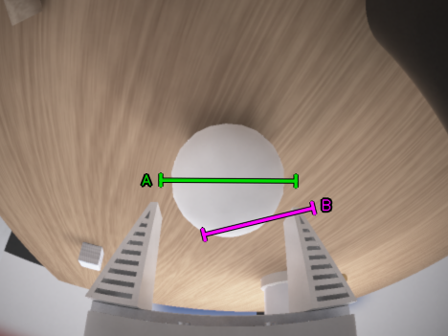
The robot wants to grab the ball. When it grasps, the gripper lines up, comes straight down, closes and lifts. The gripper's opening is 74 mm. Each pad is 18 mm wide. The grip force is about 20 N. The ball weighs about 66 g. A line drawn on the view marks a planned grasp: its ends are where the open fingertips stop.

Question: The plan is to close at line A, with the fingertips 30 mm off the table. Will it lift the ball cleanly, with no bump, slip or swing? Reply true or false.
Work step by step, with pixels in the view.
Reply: Open fingertips: (160, 180) and (295, 181)
Way in: clear.
The fingers overlap it by 30 mm from their tips.
Width at the pads: 59 mm
Once gripped, the pads press on it head-on.
Weight: about 66 g
Center of mass: (227, 180), 0 mm horizontally from the middle of where it's gripped
The pads can hold that.
Answer: true
